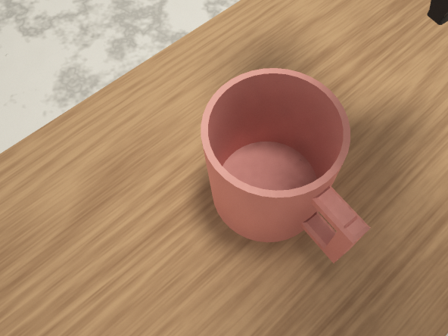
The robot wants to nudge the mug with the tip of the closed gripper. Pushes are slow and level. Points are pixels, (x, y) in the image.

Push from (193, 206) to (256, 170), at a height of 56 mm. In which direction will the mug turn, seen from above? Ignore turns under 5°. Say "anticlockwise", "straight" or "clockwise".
straight
